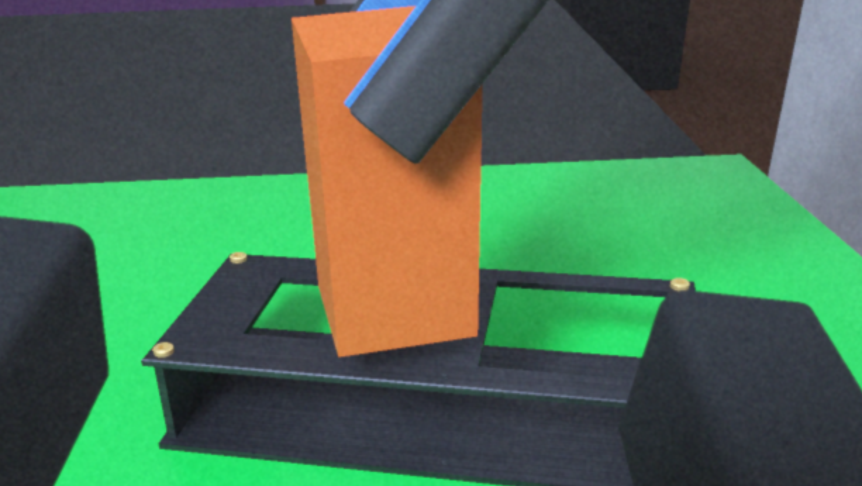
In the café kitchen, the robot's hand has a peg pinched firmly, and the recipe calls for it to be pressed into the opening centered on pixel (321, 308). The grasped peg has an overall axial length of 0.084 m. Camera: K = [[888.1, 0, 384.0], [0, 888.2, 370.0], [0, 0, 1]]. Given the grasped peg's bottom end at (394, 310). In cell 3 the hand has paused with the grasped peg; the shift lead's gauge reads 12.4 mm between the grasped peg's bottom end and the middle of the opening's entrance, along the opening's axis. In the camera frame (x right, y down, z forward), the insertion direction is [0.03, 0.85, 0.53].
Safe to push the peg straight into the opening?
No. Tilt the peg's tail end 3.6 deg away from the camera, pivoting on its leading end. Turn it 23.1 deg clockwise, as seen from its tail end. Shift the peg 24 mm left and 27 mm away from the camera. Then slide it straight in.

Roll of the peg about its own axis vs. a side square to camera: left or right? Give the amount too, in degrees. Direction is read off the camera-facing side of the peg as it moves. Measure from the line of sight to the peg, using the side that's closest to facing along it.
10.5 deg right

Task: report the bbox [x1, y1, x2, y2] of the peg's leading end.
[318, 269, 477, 357]

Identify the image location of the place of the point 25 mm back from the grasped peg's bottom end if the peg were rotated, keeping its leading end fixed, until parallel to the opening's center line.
(391, 235)

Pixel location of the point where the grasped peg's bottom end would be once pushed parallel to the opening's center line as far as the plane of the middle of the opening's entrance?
(395, 344)
